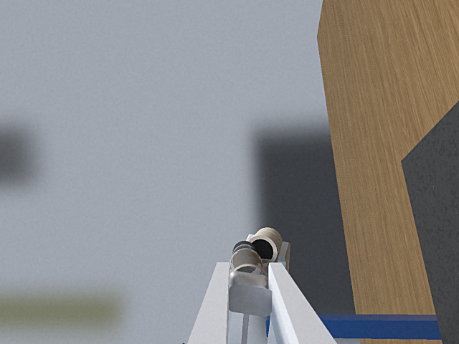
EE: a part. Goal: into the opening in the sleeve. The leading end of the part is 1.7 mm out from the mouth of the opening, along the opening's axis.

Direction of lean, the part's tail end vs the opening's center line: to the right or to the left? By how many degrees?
right, 16°
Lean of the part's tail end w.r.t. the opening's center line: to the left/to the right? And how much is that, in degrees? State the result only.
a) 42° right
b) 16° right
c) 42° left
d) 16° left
b
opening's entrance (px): [261, 251]
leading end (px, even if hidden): [244, 252]
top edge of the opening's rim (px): [261, 239]
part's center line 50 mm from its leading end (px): [249, 292]
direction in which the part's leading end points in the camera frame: [0.01, -0.03, 1.00]
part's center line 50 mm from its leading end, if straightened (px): [212, 287]
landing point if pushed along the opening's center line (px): [245, 251]
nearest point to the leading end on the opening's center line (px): [260, 252]
